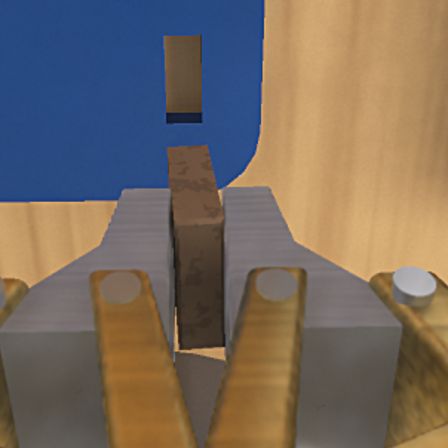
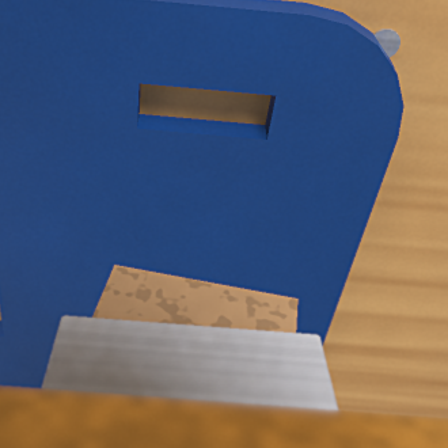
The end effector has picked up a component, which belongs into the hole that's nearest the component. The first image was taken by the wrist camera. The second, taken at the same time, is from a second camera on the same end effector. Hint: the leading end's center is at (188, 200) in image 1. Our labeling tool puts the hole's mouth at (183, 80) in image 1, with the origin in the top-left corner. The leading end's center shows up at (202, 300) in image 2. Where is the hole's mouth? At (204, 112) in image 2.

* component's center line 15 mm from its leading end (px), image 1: (195, 250)
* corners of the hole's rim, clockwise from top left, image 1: (162, 35), (201, 35), (202, 123), (165, 123)
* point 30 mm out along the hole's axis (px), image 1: (182, 156)
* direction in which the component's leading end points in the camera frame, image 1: [-0.07, -0.29, 0.95]
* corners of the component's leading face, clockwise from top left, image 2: (120, 266), (292, 298), (282, 333), (119, 302)
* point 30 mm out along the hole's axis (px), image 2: (204, 230)
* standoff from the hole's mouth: 43.5 mm
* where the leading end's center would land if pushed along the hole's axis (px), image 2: (204, 106)
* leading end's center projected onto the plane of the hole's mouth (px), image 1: (188, 79)
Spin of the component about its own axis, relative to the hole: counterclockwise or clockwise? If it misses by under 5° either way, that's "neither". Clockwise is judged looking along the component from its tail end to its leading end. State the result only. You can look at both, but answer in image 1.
neither
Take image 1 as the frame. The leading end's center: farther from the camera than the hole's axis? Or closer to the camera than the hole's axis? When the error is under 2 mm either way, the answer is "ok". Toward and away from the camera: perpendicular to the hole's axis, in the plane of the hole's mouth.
ok
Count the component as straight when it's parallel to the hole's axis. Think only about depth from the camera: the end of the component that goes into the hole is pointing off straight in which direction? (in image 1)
Away from the camera
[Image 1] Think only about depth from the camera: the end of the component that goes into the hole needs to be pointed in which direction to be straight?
Toward the camera
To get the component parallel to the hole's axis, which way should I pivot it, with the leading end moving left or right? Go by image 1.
right
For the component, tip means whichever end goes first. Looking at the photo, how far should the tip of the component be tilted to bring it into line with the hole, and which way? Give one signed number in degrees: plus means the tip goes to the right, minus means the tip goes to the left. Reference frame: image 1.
3.8°
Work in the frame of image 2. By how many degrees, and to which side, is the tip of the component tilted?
8.5° to the right
